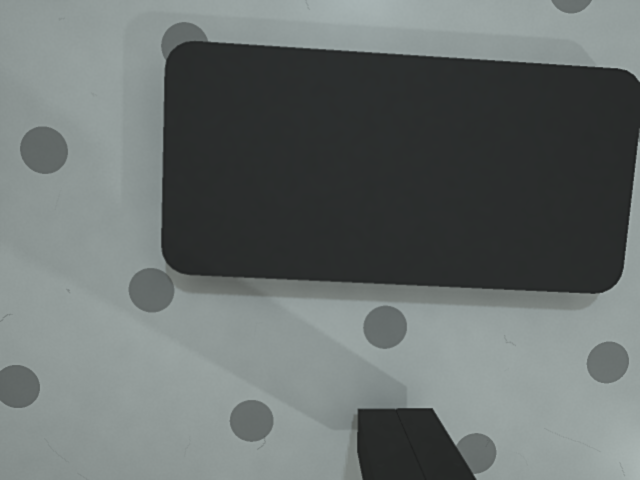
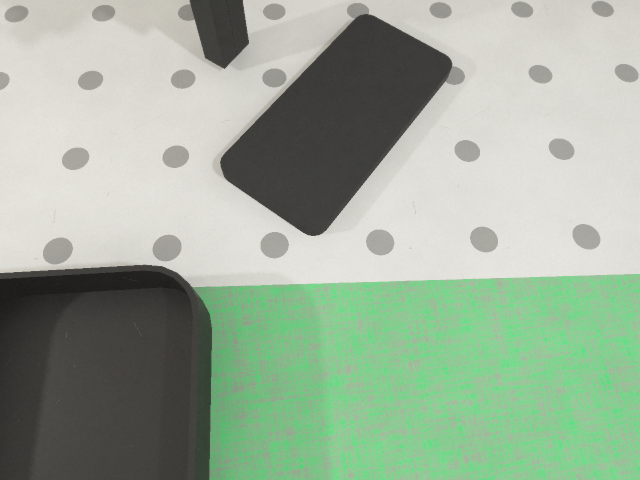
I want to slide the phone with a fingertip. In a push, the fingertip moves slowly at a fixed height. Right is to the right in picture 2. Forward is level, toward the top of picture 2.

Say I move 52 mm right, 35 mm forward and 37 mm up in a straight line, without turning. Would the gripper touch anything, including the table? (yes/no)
no
